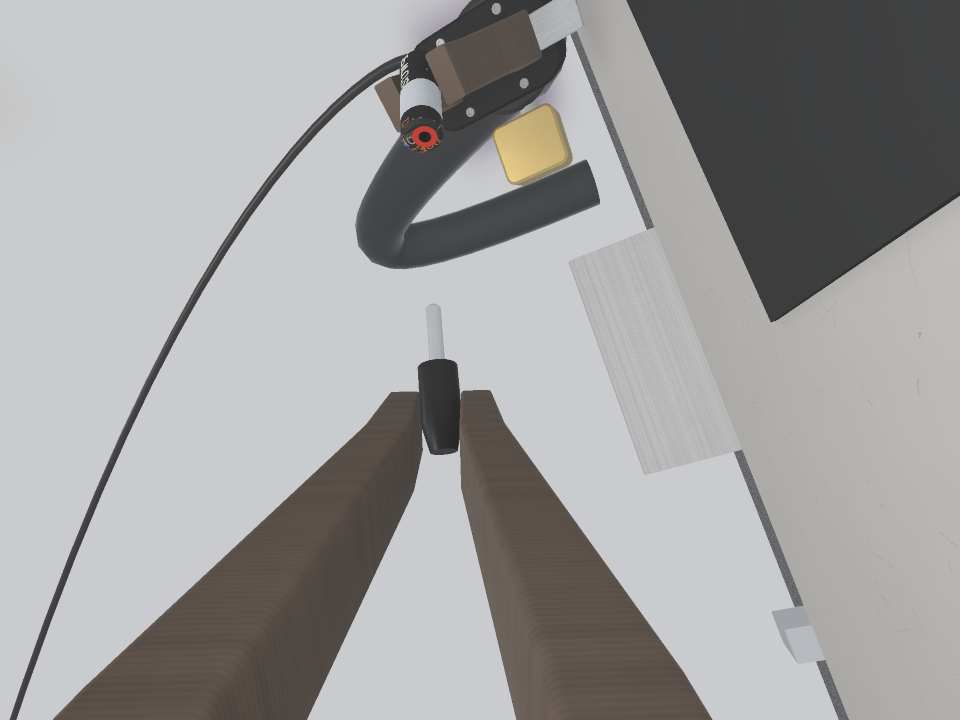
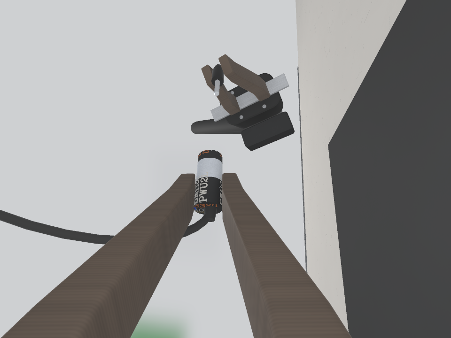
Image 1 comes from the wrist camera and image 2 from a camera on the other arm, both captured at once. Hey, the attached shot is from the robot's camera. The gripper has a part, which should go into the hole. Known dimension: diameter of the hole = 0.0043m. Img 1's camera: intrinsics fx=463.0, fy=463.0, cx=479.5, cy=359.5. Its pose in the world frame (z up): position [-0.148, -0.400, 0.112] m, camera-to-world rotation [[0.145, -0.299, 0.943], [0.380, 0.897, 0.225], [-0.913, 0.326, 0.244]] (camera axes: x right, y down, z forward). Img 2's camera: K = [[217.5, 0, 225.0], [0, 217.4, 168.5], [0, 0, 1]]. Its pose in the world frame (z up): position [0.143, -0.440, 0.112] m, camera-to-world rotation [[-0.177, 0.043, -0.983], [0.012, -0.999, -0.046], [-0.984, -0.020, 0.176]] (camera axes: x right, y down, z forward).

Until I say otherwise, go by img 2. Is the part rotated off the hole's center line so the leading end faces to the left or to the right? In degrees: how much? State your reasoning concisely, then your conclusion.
Leading end at (216, 94)
30 mm back along its center line: (218, 73)
If it were straight, that would be at (217, 74)
The difference has a component of 0.8 px to the right
At about 1.15 px/mm, that's 0.8 / 1.15 = 0.7 mm
Its rear end leans asin(0.7 / 30) = 1° that way, so its leading end points to the left
=> Left, 1°
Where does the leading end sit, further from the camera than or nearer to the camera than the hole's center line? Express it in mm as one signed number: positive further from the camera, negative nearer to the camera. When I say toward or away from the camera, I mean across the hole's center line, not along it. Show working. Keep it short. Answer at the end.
Img 2: leading end at (216, 94), hole at (212, 156)
Img 1: leading end at (433, 306), hole at (424, 136)
Let g be the gap along the axis, d the offset away from img 2's camera, and s the offset to the right in img 2
s ≈ 1.7 mm
In img 2 it looks 48.9 mm out along the axis: 0.75 g - 0.66 d + 0.01 s = 48.9
In img 1 it looks 0.4 mm across the axis (right is positive): -0.59 d + 0.81 s = 0.4
Solving: g = 66.6 mm, d = 1.7 mm
=> 1.7
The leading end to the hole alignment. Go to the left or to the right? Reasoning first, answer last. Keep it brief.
Leading end at (216, 94), hole at (212, 156)
Gap along the axis ≈ 66.2 mm
Pushed straight in, it lands at (215, 157)
Its miss has a component of 2.8 px to the right
Scale that way ≈ 1.67 px/mm
Offset = 2.8 / 1.67 = 1.7 mm
=> Left
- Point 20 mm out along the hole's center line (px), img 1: (426, 182)
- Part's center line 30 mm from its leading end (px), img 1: (440, 411)
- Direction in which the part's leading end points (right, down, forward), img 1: [-0.10, -0.91, 0.39]
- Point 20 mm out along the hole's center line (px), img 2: (213, 132)
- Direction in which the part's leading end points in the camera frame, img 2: [-0.02, 0.80, -0.60]
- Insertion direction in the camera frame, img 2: [0.01, 0.79, -0.61]
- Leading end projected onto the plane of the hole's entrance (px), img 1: (425, 131)
